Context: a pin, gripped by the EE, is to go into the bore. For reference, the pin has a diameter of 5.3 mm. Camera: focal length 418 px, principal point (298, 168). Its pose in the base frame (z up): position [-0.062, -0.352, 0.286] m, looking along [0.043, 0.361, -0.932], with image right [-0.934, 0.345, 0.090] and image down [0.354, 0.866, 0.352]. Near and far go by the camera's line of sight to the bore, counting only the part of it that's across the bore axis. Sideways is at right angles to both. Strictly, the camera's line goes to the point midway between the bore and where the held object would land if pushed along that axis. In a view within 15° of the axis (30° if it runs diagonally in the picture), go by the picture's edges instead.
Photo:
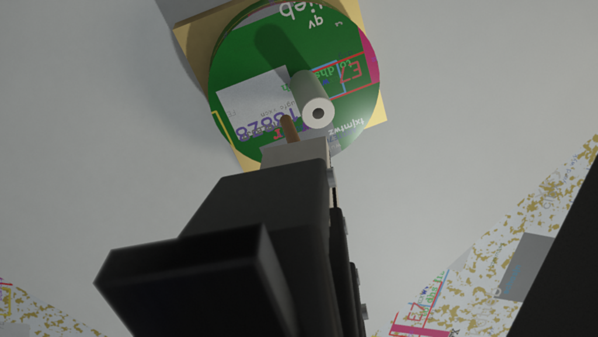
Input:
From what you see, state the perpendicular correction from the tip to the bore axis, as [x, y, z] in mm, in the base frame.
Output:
[-15.8, 14.4, -2.9]

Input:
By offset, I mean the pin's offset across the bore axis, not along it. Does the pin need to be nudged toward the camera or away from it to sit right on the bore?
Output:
Away from it

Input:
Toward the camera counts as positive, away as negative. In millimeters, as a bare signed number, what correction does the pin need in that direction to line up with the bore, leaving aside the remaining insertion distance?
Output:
-15

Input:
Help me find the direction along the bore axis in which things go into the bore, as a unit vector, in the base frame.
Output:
[0.00, -0.20, -0.98]

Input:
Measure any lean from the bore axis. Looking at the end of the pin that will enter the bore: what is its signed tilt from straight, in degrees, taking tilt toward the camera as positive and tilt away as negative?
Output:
-2°

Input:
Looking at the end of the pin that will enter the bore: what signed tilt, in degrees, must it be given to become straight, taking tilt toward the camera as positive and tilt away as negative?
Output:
2°

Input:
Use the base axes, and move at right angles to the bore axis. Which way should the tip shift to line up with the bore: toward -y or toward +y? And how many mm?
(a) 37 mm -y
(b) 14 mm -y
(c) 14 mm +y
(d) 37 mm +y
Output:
c

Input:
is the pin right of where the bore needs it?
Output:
no

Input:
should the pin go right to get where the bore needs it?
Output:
yes
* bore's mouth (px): (318, 113)
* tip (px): (285, 120)
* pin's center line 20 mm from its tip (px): (292, 138)
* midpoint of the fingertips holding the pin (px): (301, 165)
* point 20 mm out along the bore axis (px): (326, 130)
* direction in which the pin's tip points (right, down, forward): [-0.17, -0.47, 0.86]
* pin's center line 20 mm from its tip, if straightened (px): (292, 140)
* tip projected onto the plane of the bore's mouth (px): (279, 99)
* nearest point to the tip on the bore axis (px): (328, 134)
